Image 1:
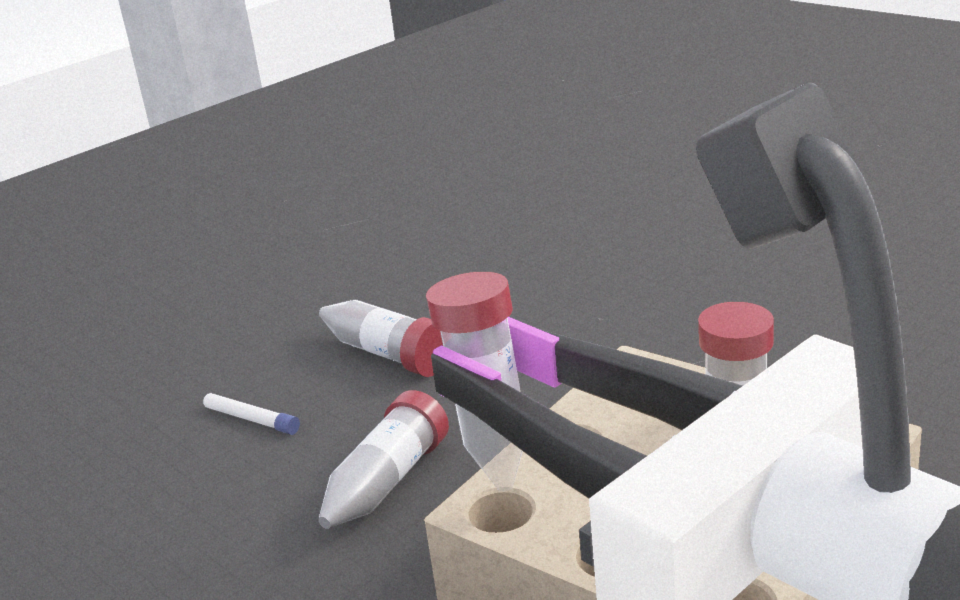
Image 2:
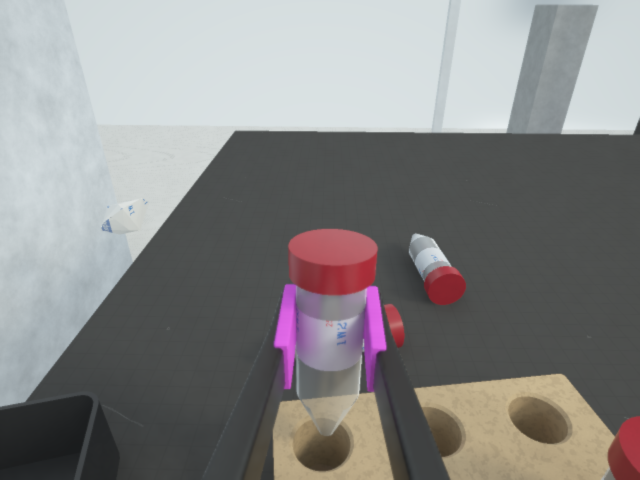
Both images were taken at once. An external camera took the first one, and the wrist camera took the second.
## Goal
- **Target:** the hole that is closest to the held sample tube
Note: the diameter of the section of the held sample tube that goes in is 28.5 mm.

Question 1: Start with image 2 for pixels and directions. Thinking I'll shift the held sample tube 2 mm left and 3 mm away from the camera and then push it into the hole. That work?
Not yet. Tilt the held sample tube's upper end 6° towards the camera, pivoting on its leading end. Then make that move, and slide it straight in.
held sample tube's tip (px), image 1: (505,487)
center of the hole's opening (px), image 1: (500,509)
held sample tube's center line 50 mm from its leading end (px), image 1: (486,388)
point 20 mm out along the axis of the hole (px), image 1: (495,473)
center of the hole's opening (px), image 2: (321,440)
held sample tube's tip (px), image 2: (326,429)
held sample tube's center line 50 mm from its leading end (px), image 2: (329,344)
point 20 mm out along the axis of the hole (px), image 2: (321,414)
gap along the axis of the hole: 12 mm
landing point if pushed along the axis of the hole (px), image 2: (326,445)
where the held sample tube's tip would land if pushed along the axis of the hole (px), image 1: (507,509)
